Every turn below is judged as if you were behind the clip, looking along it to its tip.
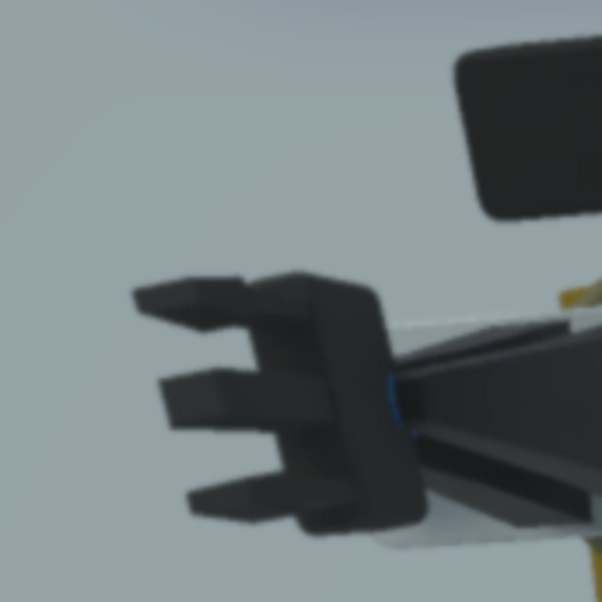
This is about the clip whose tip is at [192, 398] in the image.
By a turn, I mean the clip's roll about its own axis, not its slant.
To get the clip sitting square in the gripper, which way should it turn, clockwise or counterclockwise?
counterclockwise
